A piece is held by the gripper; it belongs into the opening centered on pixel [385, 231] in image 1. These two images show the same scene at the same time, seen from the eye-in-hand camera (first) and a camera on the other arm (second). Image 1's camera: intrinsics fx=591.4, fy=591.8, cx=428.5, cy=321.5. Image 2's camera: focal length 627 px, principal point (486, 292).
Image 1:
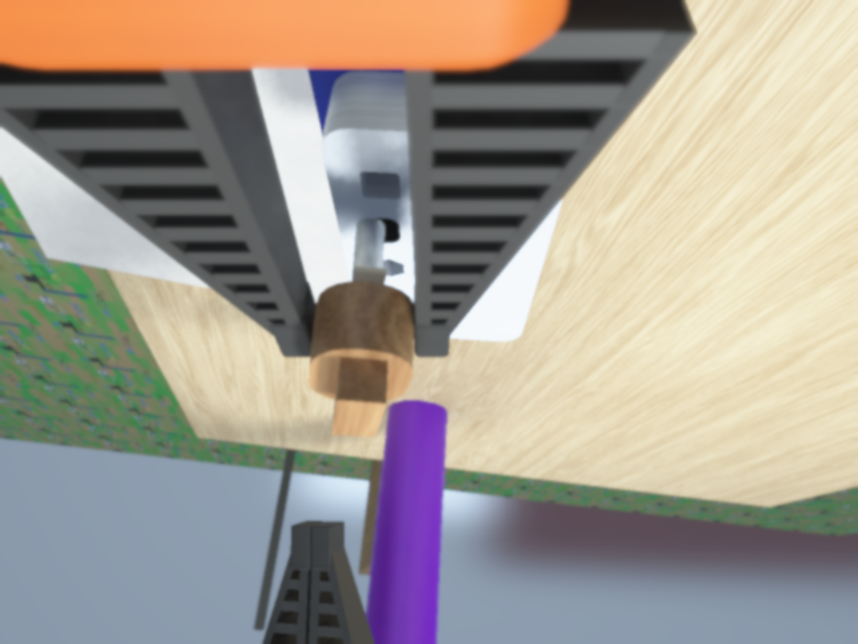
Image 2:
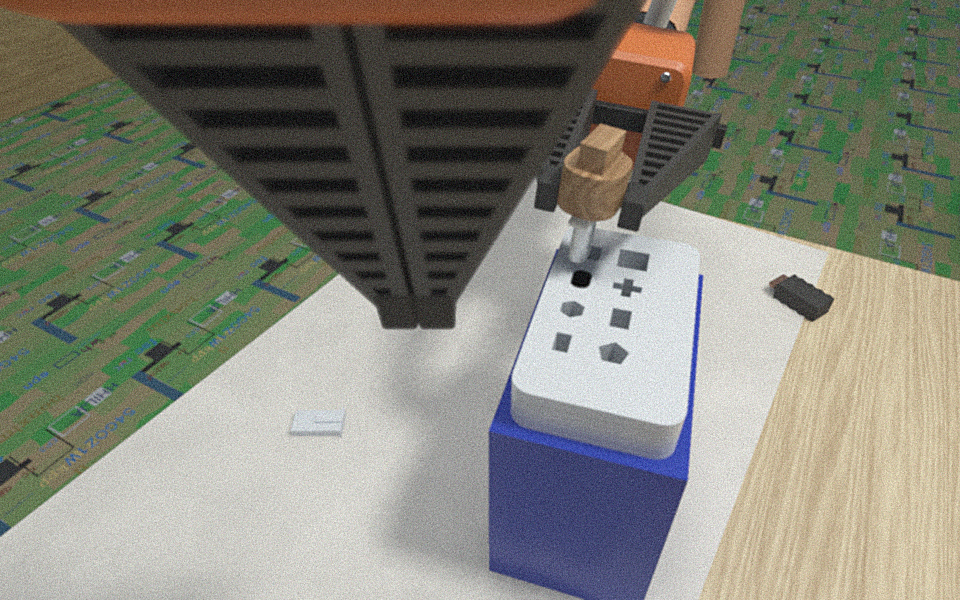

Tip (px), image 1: (369, 231)
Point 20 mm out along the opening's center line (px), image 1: (378, 290)
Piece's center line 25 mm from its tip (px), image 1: (364, 308)
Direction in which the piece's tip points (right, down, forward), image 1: [0.00, -0.86, 0.51]
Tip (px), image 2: (578, 255)
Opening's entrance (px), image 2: (581, 279)
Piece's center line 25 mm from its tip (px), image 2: (589, 205)
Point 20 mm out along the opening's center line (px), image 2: (586, 241)
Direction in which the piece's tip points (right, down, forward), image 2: [-0.08, 0.78, 0.63]
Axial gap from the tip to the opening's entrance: 6.1 mm
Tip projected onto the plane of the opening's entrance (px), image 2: (577, 266)
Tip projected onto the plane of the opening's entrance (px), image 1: (372, 213)
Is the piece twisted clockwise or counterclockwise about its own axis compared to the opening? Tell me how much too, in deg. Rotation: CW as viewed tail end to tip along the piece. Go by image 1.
11 deg clockwise
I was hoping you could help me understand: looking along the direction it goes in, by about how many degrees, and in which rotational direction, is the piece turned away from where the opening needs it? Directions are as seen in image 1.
11° clockwise
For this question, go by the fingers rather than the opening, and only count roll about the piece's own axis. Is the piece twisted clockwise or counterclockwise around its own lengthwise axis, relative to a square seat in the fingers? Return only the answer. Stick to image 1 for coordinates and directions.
Clockwise
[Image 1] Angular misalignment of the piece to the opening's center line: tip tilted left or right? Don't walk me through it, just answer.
Left
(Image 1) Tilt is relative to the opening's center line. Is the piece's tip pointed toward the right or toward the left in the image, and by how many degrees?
Toward the left, 4°
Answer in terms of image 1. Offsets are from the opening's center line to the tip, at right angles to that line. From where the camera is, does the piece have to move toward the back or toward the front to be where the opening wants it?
back
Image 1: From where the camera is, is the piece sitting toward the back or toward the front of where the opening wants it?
front
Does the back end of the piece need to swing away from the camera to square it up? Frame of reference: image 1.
Yes
